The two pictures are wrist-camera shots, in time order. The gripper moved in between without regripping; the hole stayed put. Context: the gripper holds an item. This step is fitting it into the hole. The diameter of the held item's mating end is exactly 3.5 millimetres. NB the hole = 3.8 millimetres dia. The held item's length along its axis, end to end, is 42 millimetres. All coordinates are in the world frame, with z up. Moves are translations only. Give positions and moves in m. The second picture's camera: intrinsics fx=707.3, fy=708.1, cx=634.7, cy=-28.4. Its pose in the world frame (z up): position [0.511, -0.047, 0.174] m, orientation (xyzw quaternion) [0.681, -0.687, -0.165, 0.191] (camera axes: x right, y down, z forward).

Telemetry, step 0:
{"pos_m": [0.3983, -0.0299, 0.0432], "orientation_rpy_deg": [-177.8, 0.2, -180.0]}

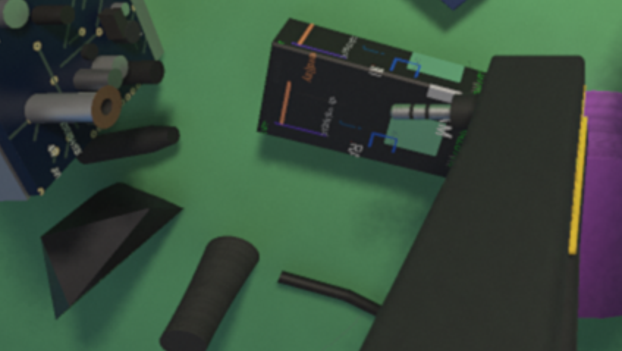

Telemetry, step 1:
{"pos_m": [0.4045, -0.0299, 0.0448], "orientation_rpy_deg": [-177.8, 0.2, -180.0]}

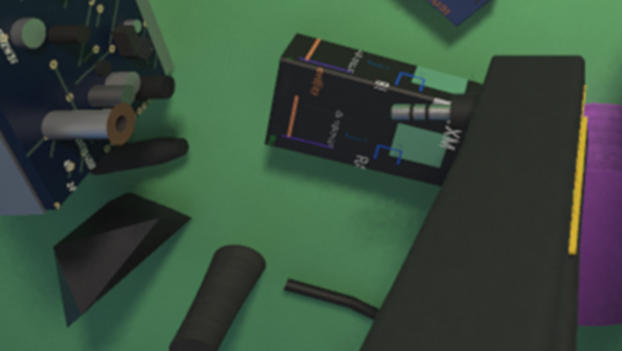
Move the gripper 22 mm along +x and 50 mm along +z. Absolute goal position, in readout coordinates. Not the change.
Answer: [0.4265, -0.0299, 0.0948]

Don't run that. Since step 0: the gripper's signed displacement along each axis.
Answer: [0.0062, 0.0000, 0.0016]
